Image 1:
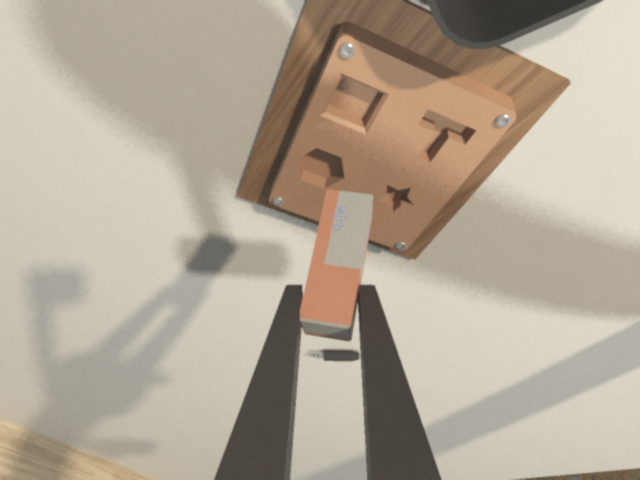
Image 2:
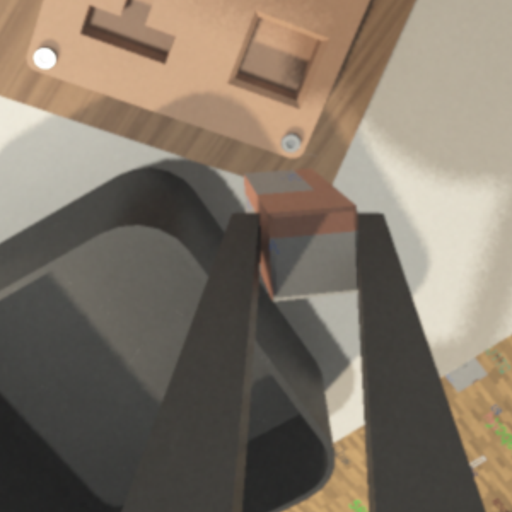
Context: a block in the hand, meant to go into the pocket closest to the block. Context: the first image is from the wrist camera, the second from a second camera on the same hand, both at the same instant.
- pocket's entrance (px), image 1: (353, 105)
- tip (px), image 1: (350, 202)
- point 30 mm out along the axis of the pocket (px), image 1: (348, 142)
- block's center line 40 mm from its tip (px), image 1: (330, 308)
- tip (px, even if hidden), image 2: (279, 204)
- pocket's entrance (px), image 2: (278, 61)
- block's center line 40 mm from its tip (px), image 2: (308, 244)
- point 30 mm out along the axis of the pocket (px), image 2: (284, 91)
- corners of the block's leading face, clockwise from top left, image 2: (246, 176), (308, 171), (311, 231), (250, 237)
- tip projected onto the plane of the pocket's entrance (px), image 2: (266, 94)
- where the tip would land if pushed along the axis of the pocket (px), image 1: (363, 85)
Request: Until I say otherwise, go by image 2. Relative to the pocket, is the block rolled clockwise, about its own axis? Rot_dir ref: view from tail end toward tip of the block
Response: no
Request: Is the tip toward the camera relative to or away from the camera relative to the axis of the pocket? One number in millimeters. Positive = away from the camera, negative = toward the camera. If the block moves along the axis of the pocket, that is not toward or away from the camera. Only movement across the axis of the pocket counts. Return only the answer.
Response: 10.2
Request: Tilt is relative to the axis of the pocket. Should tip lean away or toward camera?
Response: toward
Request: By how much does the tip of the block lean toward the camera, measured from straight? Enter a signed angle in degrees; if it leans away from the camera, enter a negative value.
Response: -15°
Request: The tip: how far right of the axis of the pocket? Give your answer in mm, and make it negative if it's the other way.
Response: -5.5
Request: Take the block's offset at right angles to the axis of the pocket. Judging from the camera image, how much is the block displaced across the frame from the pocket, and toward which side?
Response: 5.5 mm toward the left
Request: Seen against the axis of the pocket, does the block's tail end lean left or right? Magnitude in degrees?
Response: right, 7 degrees
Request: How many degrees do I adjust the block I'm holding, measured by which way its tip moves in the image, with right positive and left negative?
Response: 7°
